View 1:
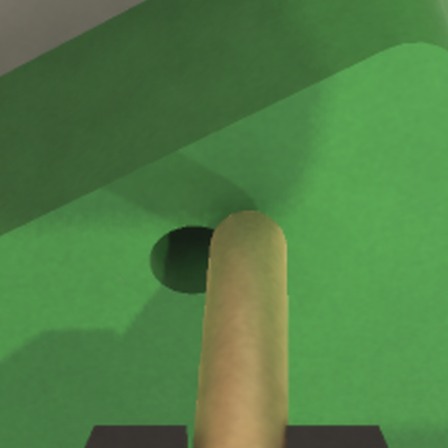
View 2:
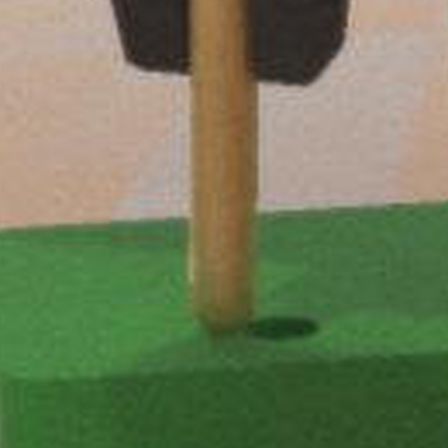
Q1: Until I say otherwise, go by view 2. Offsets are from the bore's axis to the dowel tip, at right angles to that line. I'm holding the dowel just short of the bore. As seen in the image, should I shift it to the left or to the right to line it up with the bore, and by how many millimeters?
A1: To the right, 6 mm

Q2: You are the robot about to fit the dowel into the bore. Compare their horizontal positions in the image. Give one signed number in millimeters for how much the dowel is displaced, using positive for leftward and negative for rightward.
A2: +6 mm

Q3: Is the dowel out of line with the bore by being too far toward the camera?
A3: Yes

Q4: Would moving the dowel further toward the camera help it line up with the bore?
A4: No

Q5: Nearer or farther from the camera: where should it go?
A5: farther

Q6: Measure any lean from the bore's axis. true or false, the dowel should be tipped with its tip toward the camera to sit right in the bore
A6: true

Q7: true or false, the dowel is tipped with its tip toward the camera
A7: false

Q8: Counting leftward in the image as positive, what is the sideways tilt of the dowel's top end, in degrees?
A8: -1.9°
